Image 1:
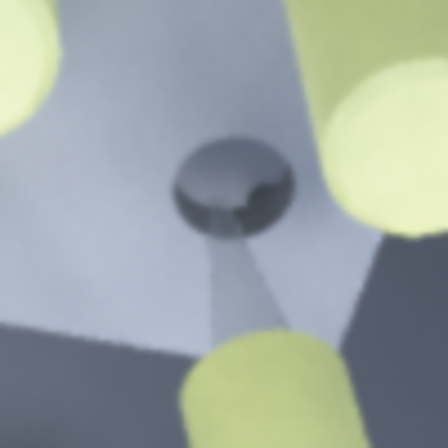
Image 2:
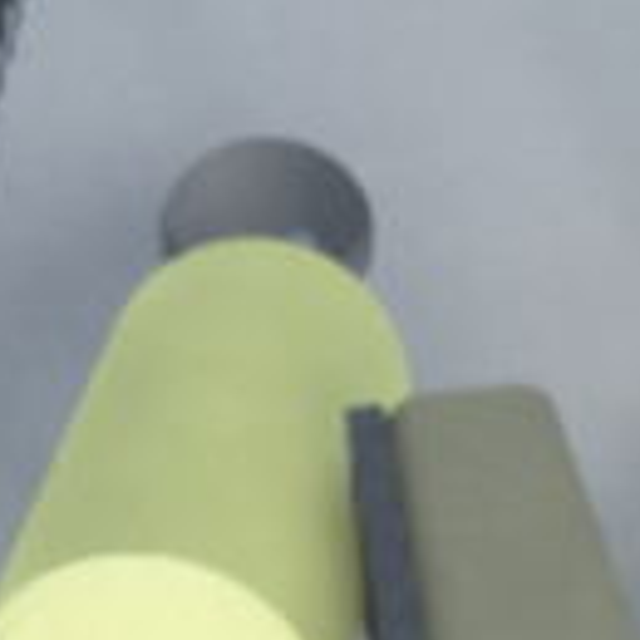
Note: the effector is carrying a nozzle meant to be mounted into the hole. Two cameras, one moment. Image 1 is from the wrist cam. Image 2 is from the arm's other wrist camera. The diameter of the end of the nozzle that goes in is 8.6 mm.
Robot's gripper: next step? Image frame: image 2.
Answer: Swing the nozzle's tail end 5° right and 8° farther from the camera, pivoting on its tip. Shift the nozzle 1.9 mm left. Then slide it straight in.
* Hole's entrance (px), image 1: (233,189)
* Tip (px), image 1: (216,203)
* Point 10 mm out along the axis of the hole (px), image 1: (243,248)
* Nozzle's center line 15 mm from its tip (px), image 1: (244,312)
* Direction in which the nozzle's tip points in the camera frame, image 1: [-0.21, -0.71, 0.67]
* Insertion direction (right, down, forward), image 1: [-0.14, -0.61, 0.78]
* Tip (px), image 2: (300,247)
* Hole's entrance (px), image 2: (266,236)
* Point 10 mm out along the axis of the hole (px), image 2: (265,313)
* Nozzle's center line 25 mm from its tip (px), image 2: (255,386)
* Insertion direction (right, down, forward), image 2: [0.02, -0.37, 0.93]
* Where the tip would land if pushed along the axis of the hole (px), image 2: (300,232)
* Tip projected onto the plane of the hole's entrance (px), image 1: (214,191)
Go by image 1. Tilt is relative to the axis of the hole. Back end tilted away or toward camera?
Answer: away
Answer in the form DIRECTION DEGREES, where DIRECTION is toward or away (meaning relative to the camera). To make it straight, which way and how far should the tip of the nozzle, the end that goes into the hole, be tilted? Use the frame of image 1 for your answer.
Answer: away 9
